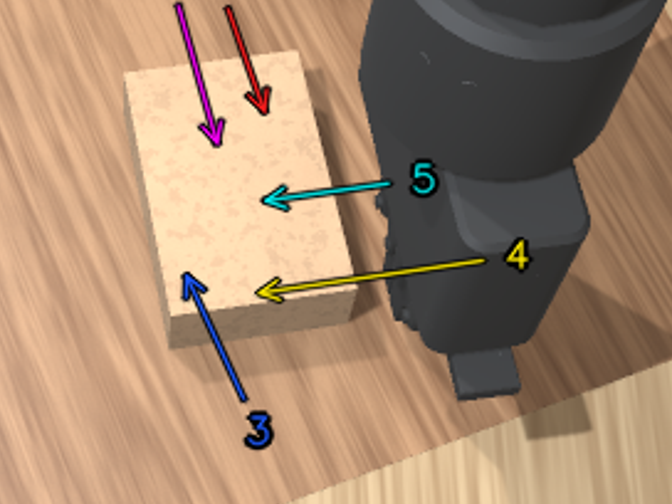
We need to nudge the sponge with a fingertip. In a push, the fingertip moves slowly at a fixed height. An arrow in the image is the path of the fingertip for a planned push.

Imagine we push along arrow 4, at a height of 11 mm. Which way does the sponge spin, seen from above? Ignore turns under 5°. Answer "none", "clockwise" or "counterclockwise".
clockwise
